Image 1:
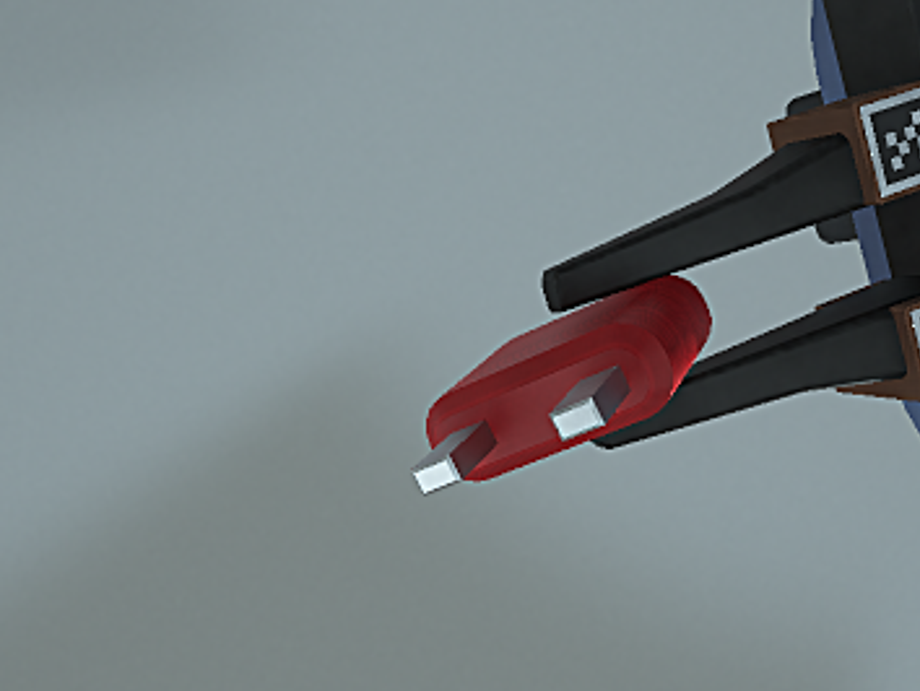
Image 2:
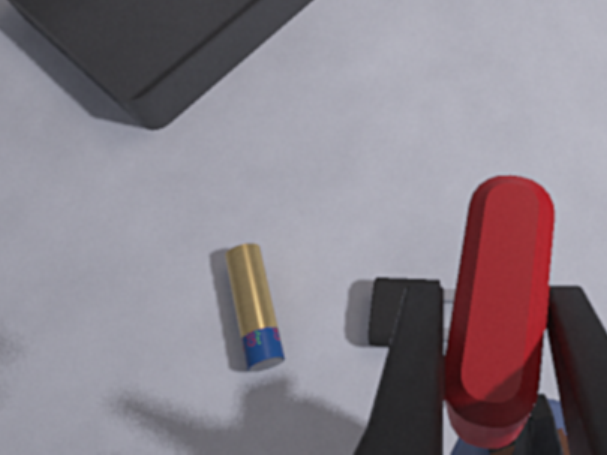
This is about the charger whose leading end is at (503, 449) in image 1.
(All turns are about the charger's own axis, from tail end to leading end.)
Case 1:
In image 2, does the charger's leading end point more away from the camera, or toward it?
away
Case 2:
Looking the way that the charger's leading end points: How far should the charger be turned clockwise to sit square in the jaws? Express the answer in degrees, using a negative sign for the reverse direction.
-9
